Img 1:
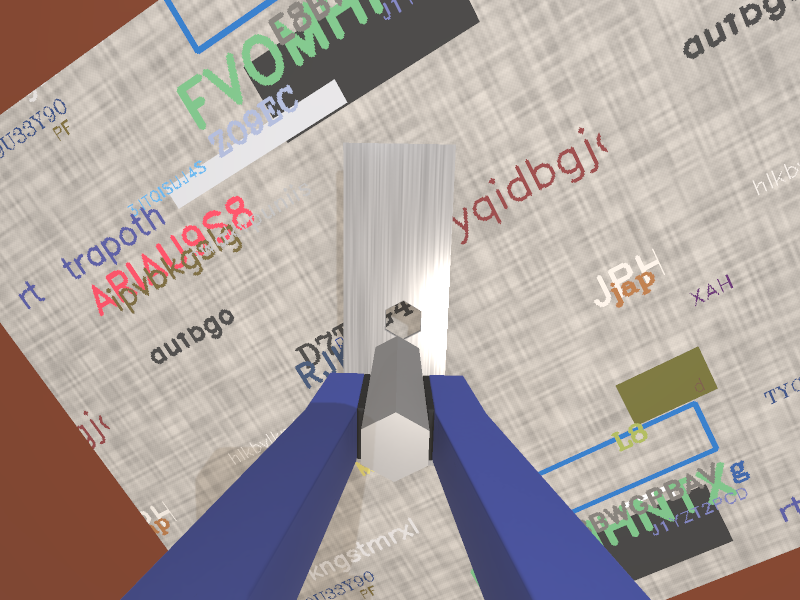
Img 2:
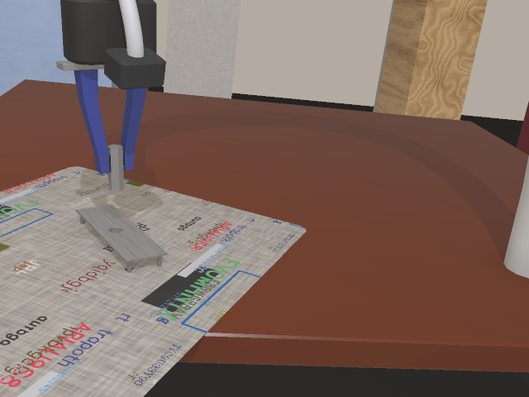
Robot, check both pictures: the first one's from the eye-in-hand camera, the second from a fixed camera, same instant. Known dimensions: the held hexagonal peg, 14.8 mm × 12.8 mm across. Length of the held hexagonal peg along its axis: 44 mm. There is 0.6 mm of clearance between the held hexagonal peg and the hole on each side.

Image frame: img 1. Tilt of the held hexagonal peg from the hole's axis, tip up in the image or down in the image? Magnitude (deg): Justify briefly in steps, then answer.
Tip at (397, 359)
30 mm back along its center line: (395, 410)
If it were straight, that would be at (389, 405)
The difference has a component of 4.4 px down in the image
At about 4.16 px/mm, that's 4.4 / 4.16 = 1.1 mm
Its tail end leans asin(1.1 / 30) = 2° that way, so its tip points up in the image
Answer: 2° up

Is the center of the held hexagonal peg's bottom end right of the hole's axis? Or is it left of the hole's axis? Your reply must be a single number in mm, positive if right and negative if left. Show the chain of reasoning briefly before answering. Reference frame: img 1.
Tip at (397, 359), hole at (402, 320)
Gap along the axis ≈ 44.2 mm
Pushed straight in, it lands at (403, 321)
Its miss has a component of 0.1 px right
Scale that way ≈ 2.49 px/mm
Offset = 0.1 / 2.49 = 0.0 mm
Answer: 0.0

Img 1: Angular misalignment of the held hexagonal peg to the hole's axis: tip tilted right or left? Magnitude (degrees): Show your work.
Tip at (397, 359)
30 mm back along its center line: (395, 410)
If it were straight, that would be at (389, 405)
The difference has a component of 6.1 px right
At about 4.47 px/mm, that's 6.1 / 4.47 = 1.4 mm
Its tail end leans asin(1.4 / 30) = 3° that way, so its tip points left
Answer: 3° left
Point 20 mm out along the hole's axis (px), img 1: (400, 334)
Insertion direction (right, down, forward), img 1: [0.05, -0.18, 0.98]
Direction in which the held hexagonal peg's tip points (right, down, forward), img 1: [0.00, -0.22, 0.98]
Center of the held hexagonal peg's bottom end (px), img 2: (116, 189)
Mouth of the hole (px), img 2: (115, 229)
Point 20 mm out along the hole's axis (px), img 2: (115, 211)
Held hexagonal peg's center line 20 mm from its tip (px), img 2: (115, 170)
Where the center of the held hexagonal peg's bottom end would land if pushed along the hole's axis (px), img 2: (115, 229)
